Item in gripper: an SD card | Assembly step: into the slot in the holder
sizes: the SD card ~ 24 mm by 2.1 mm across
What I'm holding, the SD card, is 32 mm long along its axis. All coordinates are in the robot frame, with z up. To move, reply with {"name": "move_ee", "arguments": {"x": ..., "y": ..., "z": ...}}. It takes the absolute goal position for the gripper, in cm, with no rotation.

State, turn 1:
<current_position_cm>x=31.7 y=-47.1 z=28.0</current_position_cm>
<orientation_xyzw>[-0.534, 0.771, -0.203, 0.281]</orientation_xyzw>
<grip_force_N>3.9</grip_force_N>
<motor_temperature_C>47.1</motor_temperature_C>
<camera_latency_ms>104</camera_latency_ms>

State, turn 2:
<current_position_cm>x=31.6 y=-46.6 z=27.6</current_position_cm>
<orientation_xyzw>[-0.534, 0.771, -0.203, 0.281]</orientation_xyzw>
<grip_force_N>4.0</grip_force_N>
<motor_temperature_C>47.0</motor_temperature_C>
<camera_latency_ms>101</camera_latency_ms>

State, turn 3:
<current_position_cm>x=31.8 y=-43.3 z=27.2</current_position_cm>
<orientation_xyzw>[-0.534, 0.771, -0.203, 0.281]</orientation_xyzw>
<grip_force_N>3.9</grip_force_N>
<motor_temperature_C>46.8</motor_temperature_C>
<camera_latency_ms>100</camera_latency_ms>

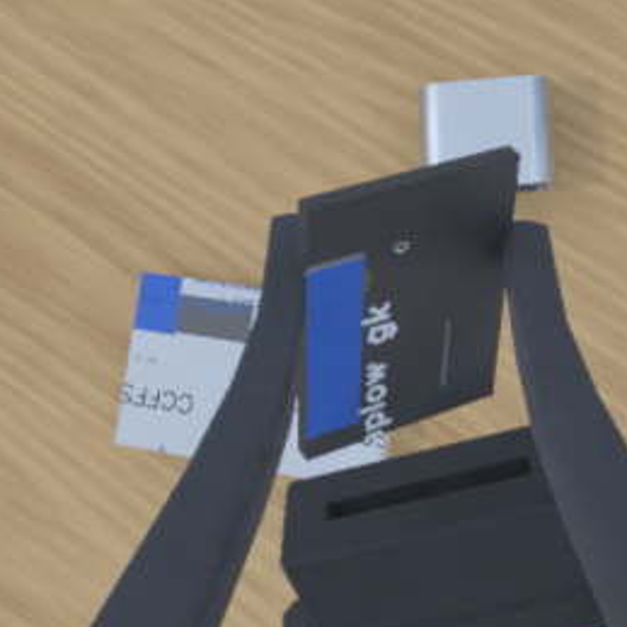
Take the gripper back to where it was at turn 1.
{"name": "move_ee", "arguments": {"x": 31.7, "y": -47.1, "z": 28.0}}
